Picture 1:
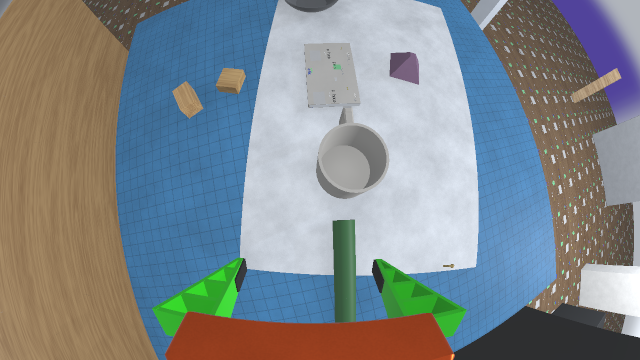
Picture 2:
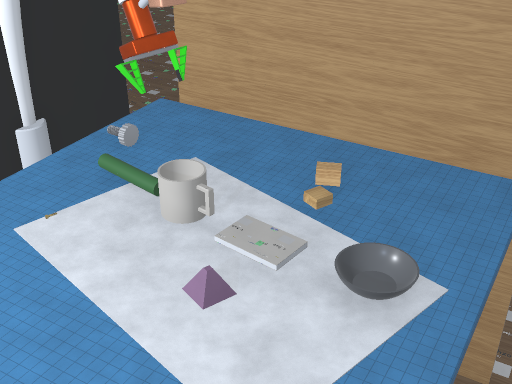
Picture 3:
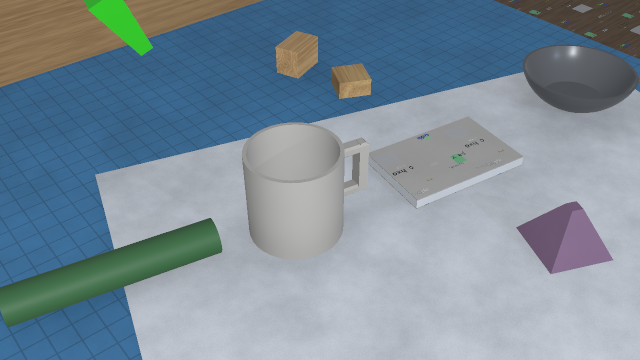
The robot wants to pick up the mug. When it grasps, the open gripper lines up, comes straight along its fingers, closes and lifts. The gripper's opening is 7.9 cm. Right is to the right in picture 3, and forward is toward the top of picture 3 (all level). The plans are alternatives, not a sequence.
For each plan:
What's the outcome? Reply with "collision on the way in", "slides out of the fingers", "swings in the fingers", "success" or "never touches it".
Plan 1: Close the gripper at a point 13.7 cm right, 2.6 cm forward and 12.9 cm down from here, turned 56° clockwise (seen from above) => success
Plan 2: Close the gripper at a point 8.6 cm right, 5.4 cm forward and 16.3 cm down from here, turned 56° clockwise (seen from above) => never touches it
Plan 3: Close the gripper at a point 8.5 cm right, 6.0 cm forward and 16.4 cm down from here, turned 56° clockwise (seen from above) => never touches it
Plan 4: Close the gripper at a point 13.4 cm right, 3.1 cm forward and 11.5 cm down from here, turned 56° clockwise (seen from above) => success
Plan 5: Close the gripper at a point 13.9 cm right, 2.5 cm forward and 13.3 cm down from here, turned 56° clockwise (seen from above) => success
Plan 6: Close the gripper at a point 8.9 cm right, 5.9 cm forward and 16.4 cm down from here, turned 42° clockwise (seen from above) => collision on the way in
